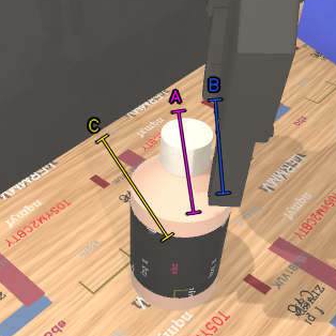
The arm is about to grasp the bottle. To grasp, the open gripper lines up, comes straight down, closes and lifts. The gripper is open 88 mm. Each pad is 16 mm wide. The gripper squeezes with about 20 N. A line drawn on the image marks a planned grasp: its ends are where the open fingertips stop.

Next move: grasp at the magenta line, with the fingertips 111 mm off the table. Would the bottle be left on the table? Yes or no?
No
